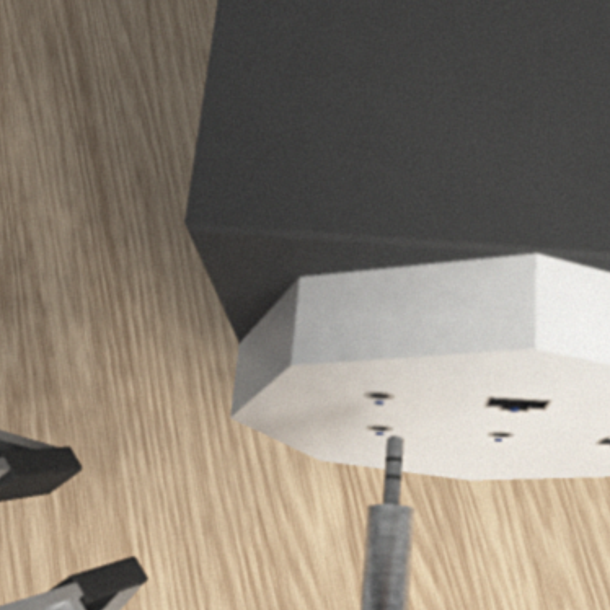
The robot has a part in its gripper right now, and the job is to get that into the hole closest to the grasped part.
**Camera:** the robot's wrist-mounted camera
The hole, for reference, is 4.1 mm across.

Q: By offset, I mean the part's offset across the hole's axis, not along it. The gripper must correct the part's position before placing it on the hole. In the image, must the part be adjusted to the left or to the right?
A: To the left
